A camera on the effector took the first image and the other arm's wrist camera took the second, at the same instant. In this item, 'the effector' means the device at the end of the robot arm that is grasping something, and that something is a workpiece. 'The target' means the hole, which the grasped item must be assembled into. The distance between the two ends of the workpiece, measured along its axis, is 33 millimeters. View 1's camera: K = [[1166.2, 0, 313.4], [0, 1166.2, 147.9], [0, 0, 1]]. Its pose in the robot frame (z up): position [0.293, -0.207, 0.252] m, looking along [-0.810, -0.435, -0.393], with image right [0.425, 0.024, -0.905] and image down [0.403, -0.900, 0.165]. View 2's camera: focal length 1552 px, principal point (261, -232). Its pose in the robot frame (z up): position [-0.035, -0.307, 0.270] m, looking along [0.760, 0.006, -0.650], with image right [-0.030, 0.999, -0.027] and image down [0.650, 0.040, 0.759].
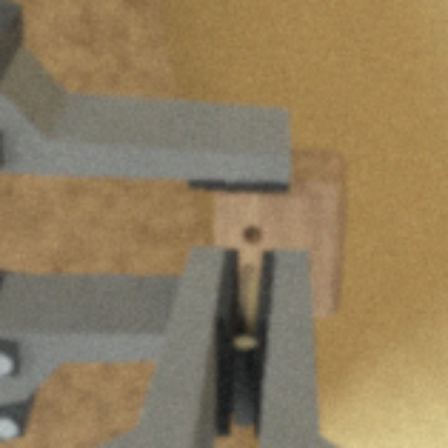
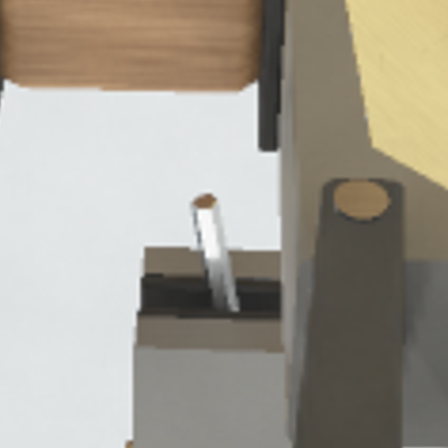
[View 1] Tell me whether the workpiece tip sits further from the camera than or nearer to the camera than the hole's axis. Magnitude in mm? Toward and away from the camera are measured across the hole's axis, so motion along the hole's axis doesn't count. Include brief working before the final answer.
View 1: tip at (249, 270), hole at (252, 235)
View 2: tip at (204, 201), hole at (167, 64)
Let g be the gap along the axis, d the offset away from view 1's camera, and s the offset to the right in view 1
s ≈ 0.3 mm
In view 1 it looks 5.9 mm out along the axis: 0.5 g + 0.86 d = 5.9
In view 2 it looks 16.1 mm out along the axis: 0.83 g + 0.03 d - 0.56 s = 16.1
Solving: g = 19.8 mm, d = -4.6 mm
Final answer: nearer, 4.6 mm
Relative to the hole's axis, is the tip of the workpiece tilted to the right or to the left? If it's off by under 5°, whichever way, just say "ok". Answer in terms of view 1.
ok
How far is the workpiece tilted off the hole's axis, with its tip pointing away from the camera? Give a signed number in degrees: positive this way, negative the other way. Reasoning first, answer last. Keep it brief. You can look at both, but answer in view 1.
If it were straight, the workpiece would be seen about 32° from end-on
It's seen about 22° from end-on
Its back end leans 32 - 22 = 10° nearer to the camera, so its tip points further from the camera
Final answer: 10
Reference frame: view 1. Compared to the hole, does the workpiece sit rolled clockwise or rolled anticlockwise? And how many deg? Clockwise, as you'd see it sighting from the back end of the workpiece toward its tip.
Can't tell exactly from this view: probably between 11° clockwise and 25° anticlockwise. I'd look again from closer, or from another side.
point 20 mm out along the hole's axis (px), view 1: (245, 294)
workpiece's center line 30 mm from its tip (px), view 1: (245, 350)
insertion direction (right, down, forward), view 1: [0.02, -0.43, 0.90]
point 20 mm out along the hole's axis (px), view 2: (164, 205)
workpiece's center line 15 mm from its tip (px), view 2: (222, 295)
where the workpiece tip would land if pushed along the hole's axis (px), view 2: (208, 61)
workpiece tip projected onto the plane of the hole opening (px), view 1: (256, 213)
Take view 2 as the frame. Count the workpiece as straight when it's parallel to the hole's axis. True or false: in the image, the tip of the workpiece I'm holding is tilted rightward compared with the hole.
False
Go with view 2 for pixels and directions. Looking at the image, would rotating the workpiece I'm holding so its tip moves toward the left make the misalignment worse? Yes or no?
Yes
